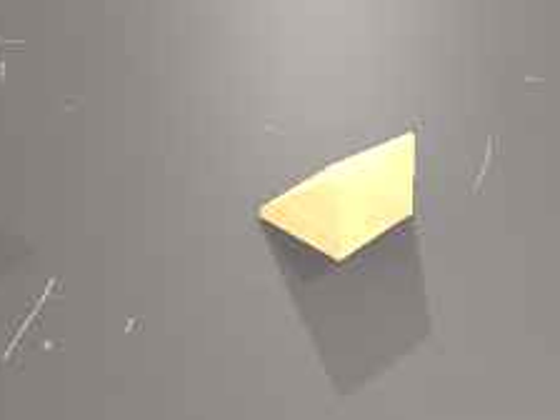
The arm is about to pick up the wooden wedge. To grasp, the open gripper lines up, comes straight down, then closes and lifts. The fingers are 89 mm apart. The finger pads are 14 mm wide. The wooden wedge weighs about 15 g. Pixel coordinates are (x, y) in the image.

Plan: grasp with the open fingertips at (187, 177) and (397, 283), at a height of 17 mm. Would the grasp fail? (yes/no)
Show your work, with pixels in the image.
Way in: clear.
Between the pads: nothing. They close 7 mm to the side of it.
Answer: yes
